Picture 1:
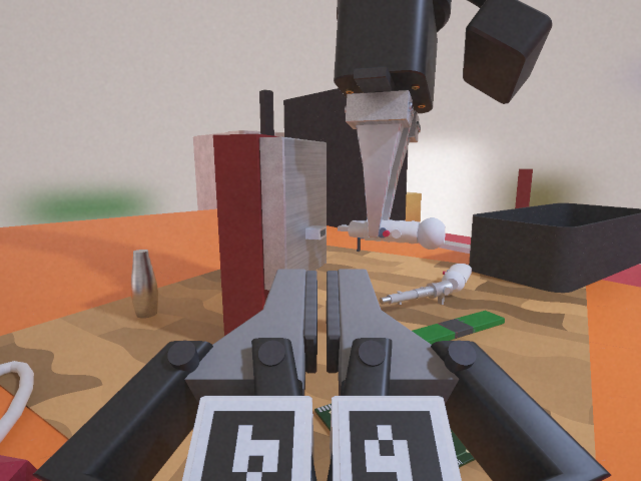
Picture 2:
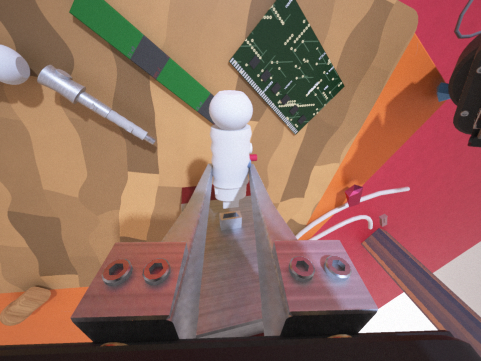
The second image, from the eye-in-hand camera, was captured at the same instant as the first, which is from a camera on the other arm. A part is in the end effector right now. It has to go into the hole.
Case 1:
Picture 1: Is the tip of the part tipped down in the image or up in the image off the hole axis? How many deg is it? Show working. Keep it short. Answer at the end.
Tip at [339, 228]
50 mm back along its center line: [414, 232]
If it were straight, that would be at [414, 232]
The difference has a component of 0.0 px up in the image
At about 1.58 px/mm, that's 0.0 / 1.58 = 0.0 mm
Its tail end leans asin(0.0 / 50) = 0° that way
Answer: 0°
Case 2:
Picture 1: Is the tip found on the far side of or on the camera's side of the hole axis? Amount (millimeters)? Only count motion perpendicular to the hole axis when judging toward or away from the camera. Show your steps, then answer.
Picture 1: tip at [339, 228], hole at [322, 232]
Picture 2: tip at [230, 206], hole at [230, 215]
Let g be the gap along the axis, d the offset away from picture 1's camera, and s the offset downward in picture 1
s ≈ -4.0 mm
In picture 1 it looks 11.0 mm out along the axis: 0.94 g + 0.34 d = 11.0
In picture 2 it looks 0.0 mm across the axis (right is positive): -1.0 d = 0.0
Solving: g = 11.7 mm, d = 0.0 mm
Answer: 0.0 mm
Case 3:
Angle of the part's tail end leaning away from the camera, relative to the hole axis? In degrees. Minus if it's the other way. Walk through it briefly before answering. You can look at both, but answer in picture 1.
If it were straight, the part would be seen about 72° from end-on
It's seen about 72° from end-on
Its tail end leans 72 - 72 = 0°
Answer: 0
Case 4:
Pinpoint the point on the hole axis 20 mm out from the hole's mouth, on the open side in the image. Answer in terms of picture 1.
[350, 234]
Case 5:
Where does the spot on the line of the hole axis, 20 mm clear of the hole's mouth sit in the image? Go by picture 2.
[230, 192]
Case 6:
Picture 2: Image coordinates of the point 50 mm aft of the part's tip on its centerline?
[230, 131]
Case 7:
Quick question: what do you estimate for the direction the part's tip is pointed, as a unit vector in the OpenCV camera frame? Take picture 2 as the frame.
[-0.03, 0.83, 0.56]
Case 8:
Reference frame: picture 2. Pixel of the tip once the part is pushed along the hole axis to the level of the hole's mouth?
[230, 219]
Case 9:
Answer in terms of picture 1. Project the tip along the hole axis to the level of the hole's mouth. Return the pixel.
[323, 227]
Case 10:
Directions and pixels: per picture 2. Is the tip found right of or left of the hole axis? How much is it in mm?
0.0 mm
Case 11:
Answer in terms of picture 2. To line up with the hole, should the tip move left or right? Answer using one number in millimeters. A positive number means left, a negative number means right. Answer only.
0.0
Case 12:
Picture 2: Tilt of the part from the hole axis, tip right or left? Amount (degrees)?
0°
